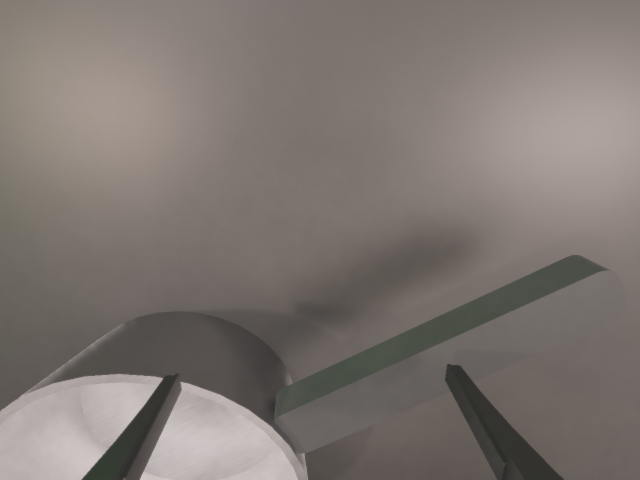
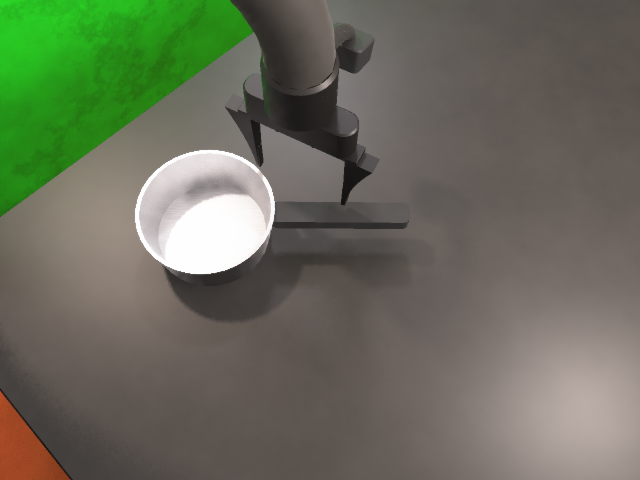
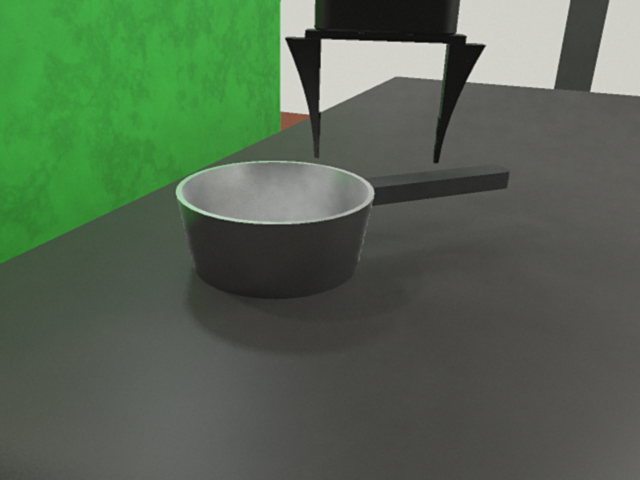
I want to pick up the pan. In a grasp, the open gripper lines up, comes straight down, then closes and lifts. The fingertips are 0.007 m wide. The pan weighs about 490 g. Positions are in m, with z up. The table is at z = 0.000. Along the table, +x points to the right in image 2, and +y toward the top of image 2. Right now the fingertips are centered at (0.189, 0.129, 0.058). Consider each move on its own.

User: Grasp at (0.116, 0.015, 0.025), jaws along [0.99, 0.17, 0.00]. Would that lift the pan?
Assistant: No.

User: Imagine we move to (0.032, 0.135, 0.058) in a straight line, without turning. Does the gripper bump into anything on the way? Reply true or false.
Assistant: false

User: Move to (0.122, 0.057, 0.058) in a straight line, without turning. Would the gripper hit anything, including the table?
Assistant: No

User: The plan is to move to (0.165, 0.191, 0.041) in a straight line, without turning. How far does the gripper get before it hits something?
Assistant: All the way
